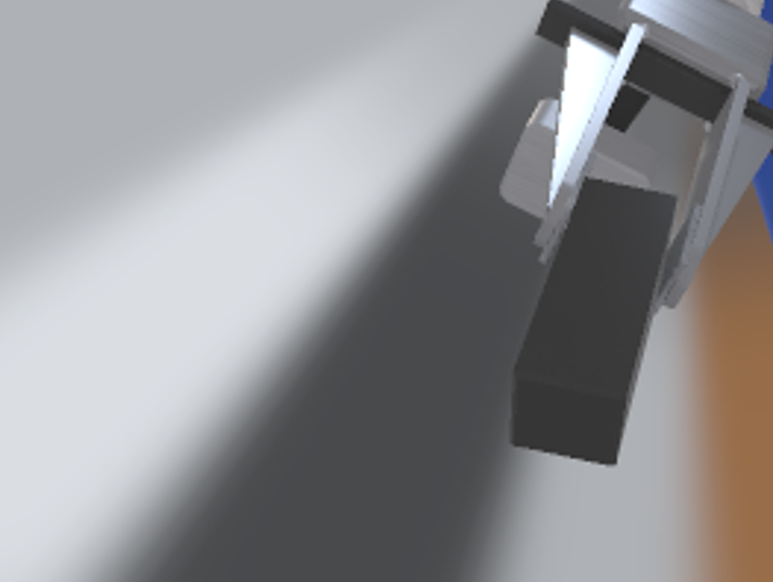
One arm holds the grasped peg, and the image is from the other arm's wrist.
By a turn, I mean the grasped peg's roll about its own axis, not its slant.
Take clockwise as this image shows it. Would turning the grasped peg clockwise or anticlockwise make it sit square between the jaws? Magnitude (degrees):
16° clockwise
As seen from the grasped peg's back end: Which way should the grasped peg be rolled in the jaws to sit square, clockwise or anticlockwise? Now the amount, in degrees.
16° anticlockwise
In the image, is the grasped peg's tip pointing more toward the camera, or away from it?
Toward
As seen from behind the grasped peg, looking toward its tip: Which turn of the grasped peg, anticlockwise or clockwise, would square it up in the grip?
Anticlockwise
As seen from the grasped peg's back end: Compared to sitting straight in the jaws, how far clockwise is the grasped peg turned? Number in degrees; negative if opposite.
16
